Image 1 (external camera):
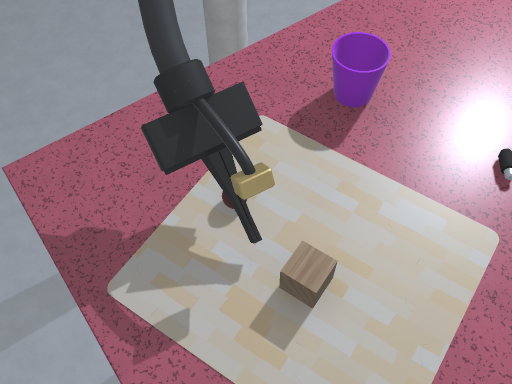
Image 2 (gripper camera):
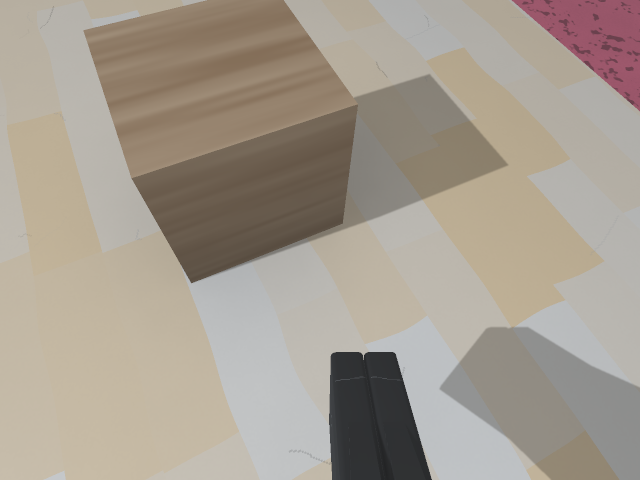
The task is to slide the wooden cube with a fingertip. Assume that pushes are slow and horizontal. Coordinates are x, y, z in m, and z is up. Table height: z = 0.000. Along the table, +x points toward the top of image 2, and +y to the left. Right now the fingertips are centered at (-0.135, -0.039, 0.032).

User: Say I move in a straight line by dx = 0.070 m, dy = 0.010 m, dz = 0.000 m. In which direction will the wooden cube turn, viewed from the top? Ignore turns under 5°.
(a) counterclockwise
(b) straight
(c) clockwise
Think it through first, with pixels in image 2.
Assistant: The push goes from (361, 387) to (312, 119).
In image 2, it goes mostly up.
The center of mass is at (230, 139). Projected to the push's height, it's at (225, 120).
The push's line passes right of the center of mass.
Pushing up, right of the center of mass, turns it counterclockwise.
Answer: a

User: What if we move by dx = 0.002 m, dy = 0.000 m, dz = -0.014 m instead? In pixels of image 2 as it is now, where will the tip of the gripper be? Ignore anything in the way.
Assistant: (353, 392)

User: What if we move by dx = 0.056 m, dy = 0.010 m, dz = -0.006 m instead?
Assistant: (312, 173)

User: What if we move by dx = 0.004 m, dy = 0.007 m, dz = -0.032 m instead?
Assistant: (318, 397)

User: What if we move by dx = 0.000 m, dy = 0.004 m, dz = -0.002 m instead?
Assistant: (340, 390)

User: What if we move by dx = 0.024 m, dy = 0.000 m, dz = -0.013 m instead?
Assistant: (350, 296)
